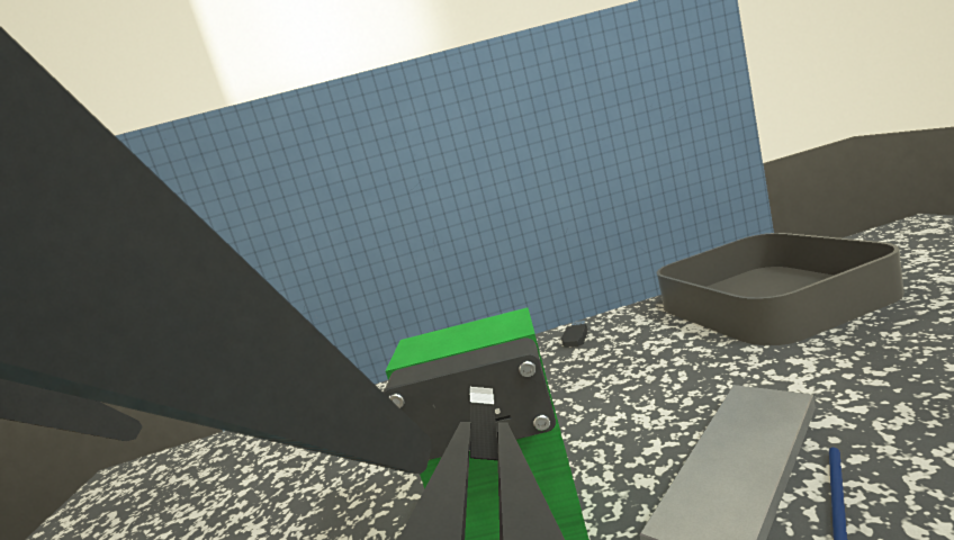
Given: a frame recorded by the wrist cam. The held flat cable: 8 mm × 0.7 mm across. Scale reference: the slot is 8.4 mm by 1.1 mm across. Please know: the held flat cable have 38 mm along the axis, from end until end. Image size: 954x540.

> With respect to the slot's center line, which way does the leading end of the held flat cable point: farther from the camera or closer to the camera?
closer
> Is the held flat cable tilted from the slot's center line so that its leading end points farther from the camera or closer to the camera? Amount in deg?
closer, 3°
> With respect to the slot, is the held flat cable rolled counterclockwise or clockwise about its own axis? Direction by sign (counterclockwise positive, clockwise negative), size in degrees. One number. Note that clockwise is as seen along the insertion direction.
-22
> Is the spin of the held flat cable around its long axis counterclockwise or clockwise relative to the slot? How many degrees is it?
clockwise, 22°
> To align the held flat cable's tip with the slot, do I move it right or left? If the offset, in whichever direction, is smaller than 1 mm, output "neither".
right
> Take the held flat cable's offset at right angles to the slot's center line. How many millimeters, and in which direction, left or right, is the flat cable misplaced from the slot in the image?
6.8 mm, left
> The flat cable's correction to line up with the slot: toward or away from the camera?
Away
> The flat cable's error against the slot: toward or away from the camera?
Toward
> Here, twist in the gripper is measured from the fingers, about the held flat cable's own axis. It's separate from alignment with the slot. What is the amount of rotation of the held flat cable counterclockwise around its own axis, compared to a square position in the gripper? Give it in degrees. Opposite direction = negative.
-6
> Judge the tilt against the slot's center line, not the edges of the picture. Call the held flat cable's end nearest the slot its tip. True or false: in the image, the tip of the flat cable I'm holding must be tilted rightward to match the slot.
True
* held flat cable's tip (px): [481, 388]
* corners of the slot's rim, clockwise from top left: [489, 420], [509, 415], [510, 418], [489, 423]
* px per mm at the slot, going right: 2.6
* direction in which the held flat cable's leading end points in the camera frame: [-0.02, -0.26, 0.97]
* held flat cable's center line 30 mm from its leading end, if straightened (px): [479, 435]
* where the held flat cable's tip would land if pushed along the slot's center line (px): [481, 372]
